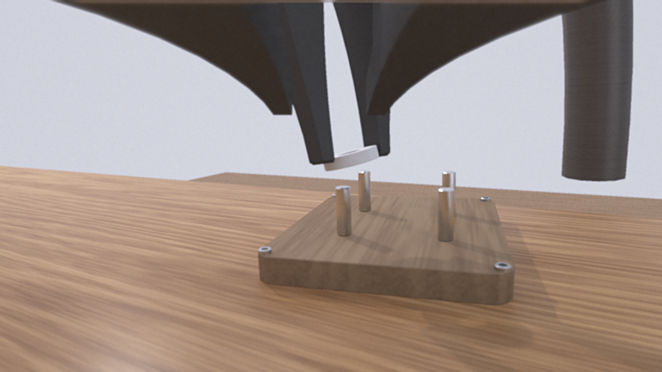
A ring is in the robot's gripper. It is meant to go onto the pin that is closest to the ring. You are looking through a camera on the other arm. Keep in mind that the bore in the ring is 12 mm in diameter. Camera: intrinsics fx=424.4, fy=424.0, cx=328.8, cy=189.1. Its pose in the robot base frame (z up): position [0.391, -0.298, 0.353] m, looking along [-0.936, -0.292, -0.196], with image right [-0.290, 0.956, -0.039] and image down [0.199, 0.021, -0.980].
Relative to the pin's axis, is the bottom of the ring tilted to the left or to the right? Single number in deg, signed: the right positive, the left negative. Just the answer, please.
12.9

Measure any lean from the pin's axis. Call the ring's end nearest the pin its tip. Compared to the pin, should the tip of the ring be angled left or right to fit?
Left.

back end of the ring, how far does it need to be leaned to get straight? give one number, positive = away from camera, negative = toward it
-3.4°

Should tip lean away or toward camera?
away

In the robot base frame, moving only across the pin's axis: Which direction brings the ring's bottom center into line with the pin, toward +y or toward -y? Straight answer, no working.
-y

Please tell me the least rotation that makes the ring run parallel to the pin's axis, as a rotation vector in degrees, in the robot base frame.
[-13, 0, 0]

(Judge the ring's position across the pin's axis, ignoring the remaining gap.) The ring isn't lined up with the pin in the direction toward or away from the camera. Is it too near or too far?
Too near

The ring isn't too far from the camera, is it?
No, it isn't.

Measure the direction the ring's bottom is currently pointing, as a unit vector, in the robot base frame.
[0.00, 0.23, -0.97]

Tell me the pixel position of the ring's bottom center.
[351, 163]

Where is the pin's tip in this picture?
[342, 186]

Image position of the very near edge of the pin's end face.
[342, 188]

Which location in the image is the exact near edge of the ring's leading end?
[352, 166]

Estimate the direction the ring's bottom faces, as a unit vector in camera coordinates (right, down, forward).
[0.26, 0.96, 0.12]

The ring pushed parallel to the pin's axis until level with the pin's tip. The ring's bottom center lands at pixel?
[352, 190]

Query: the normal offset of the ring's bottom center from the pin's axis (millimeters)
12.3
